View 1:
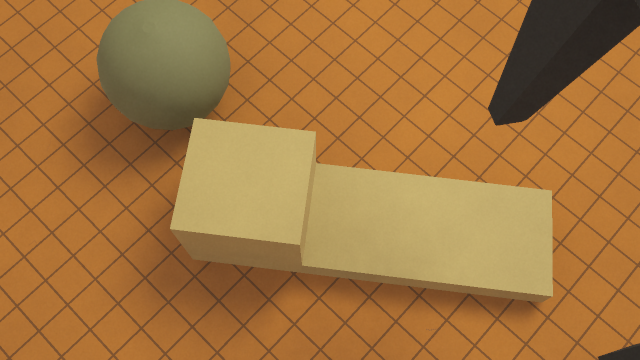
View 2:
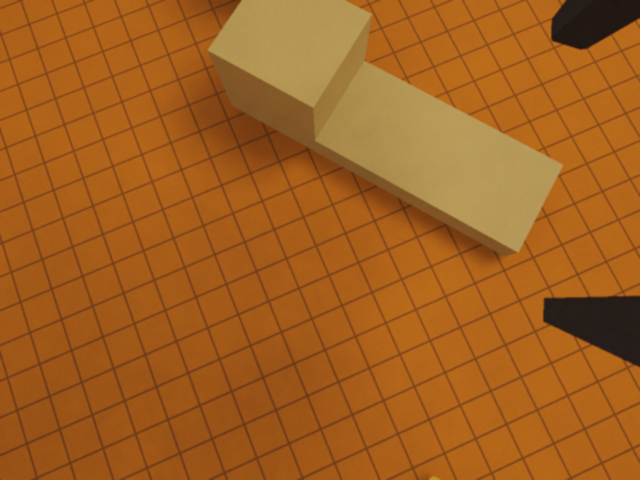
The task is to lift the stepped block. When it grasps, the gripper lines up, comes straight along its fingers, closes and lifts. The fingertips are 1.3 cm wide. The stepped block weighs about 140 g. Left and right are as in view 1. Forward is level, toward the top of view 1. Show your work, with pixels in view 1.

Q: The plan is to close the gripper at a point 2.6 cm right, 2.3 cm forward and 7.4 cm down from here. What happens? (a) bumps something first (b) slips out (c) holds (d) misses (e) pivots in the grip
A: Open fingertips: (516, 152) and (588, 313)
Their height above the table: 0.5 cm
Way in: clear.
The fingers overlap it by 0.9 cm from their tips.
They meet a corner or a slope.
That's too steep for friction to hold.
Answer: b
